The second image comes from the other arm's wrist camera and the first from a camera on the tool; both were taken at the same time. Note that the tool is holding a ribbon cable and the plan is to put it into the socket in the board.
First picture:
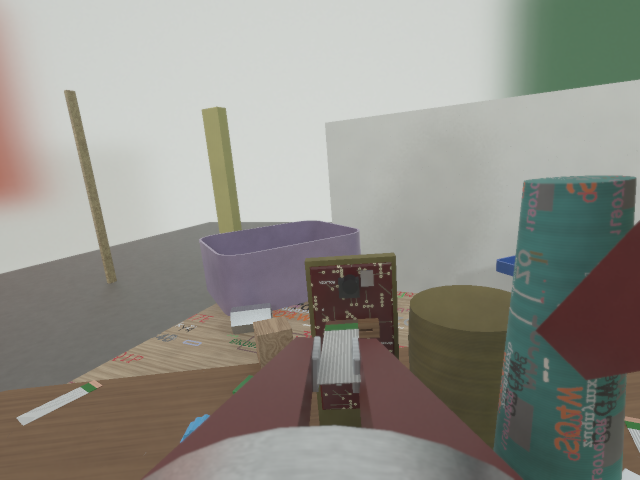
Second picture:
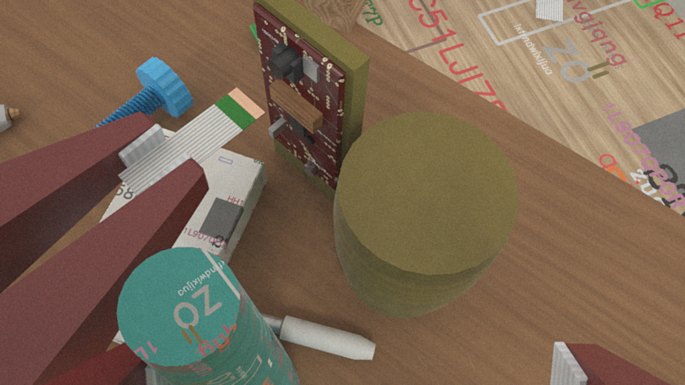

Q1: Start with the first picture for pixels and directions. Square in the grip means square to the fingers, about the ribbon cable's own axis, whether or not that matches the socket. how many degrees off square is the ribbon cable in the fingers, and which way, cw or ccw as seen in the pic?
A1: 6° ccw

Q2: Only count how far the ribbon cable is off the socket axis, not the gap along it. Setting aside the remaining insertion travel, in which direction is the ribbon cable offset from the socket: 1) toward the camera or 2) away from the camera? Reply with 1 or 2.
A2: 1

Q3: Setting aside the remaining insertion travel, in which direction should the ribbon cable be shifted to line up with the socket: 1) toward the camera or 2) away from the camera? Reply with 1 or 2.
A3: 2

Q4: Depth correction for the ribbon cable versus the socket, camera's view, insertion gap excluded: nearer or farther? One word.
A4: farther

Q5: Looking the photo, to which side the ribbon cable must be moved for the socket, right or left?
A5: Right
